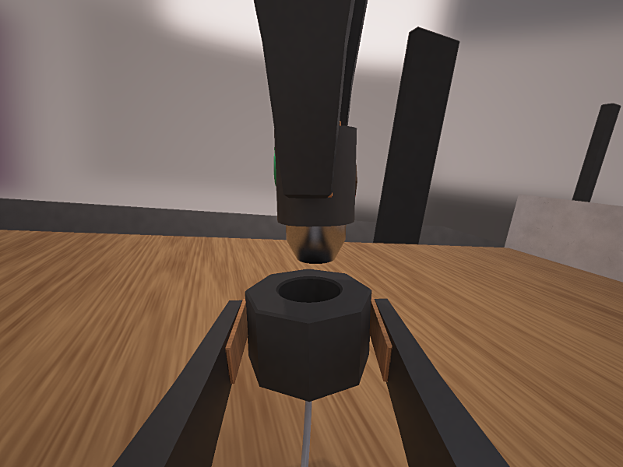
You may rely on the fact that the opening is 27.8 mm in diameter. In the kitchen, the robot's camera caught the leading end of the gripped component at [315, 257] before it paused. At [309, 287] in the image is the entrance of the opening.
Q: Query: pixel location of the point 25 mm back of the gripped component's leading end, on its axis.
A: [315, 203]
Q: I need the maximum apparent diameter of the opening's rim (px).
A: 62 px
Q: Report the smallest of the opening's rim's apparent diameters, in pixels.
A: 24 px
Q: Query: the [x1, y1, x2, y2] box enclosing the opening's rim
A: [278, 277, 340, 301]
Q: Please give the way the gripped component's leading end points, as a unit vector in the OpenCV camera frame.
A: [0.01, 0.97, 0.23]
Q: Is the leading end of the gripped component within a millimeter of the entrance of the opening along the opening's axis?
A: no
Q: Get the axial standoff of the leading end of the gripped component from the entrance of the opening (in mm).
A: 12.2 mm
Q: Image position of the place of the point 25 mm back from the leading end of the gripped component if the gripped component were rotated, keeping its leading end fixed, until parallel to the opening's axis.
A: [315, 203]
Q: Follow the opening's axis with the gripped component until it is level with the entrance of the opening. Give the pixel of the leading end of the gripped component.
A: [316, 282]
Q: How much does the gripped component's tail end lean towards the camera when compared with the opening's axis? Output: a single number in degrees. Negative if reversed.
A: +1
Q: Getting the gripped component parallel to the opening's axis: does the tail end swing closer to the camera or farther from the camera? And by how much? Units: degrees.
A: farther, 1°
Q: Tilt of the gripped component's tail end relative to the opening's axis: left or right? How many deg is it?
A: 0°
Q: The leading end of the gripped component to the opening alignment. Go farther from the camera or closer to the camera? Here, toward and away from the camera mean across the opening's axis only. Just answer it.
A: closer
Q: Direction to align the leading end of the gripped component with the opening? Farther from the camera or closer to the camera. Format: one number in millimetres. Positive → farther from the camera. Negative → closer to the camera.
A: -6.6
